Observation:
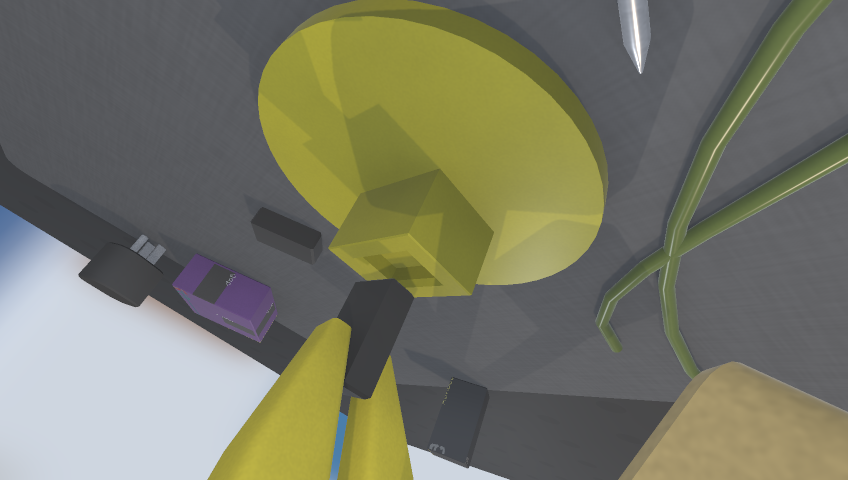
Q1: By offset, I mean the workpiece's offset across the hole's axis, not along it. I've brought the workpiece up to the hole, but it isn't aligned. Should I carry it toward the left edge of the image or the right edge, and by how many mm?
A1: The right edge, 1.0 mm
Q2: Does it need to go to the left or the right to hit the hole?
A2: right
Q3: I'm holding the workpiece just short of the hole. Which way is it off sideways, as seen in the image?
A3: Left.
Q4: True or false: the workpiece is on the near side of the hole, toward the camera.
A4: False
